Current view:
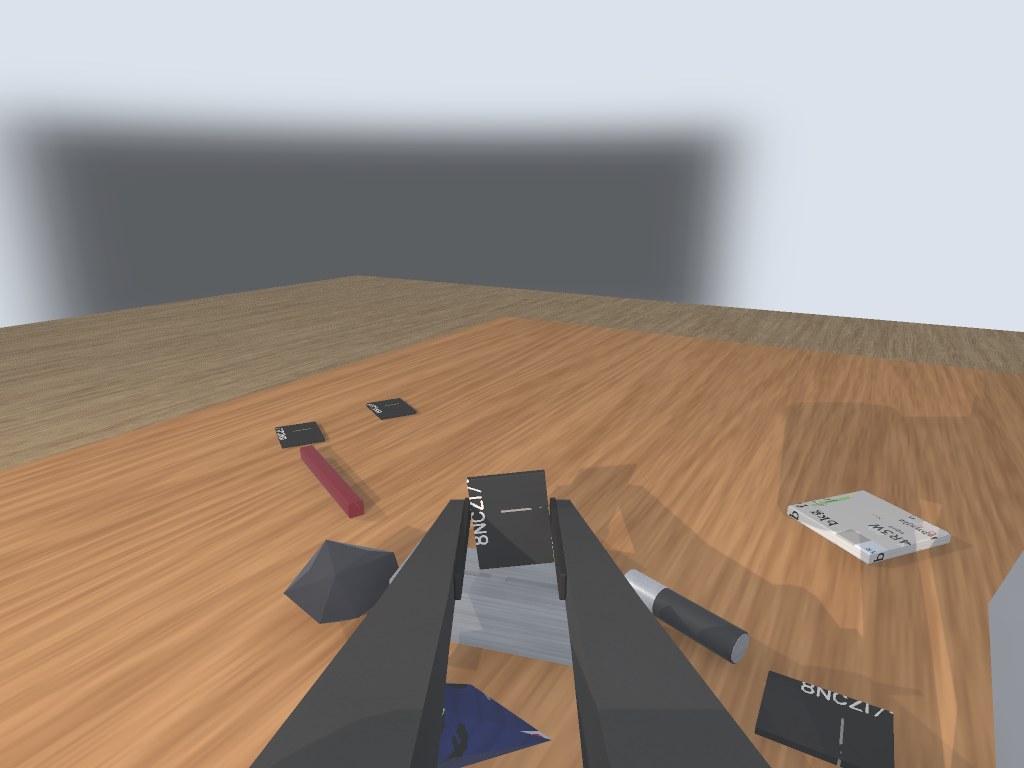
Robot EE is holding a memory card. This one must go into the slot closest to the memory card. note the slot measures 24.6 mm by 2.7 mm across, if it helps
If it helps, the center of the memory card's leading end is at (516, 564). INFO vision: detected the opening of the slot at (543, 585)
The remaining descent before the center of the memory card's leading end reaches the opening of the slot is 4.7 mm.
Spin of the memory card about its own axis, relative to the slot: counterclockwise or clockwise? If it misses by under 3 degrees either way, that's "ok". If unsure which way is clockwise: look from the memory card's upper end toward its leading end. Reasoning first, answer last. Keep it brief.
Across its leading end, its midline runs from (479, 568) to (554, 560)
Matched to the slot, that would run from (481, 562) to (553, 567)
So it's rolled about 16° counterclockwise
Final answer: counterclockwise
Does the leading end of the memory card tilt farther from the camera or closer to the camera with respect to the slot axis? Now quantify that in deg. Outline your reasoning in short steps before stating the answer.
If it were straight, the memory card would be seen about 57° from end-on
It's seen about 57° from end-on
Its upper end leans 57 - 57 = 0°
Final answer: 0 degrees
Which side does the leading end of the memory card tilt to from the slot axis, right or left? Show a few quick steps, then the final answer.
Leading end at (516, 564)
30 mm back along its center line: (506, 480)
If it were straight, that would be at (517, 479)
The difference has a component of 10.7 px left
At about 3.25 px/mm, that's 10.7 / 3.25 = 3.3 mm
Its upper end leans asin(3.3 / 30) = 6° that way, so its leading end points right
Final answer: right
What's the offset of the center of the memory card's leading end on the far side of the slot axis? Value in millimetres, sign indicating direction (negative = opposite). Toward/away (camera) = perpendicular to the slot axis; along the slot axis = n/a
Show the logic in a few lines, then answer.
Leading end at (516, 564), slot at (543, 585)
Gap along the axis ≈ 4.7 mm
Pushed straight in, it lands at (516, 577)
Its miss has a component of 7.3 px farther from the camera
Scale that way ≈ 1.84 px/mm
Offset = 7.3 / 1.84 = 4.0 mm
Final answer: +4.0
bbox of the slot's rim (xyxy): [505, 576, 582, 594]
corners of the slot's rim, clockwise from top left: (507, 576), (582, 589), (581, 594), (505, 581)
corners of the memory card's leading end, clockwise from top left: (479, 566), (553, 559), (554, 562), (479, 570)
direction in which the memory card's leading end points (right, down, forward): [0.11, 0.95, 0.30]
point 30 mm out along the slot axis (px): (545, 499)
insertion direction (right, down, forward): [0.00, 0.96, 0.29]
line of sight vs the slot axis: 55 degrees
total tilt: 6 degrees
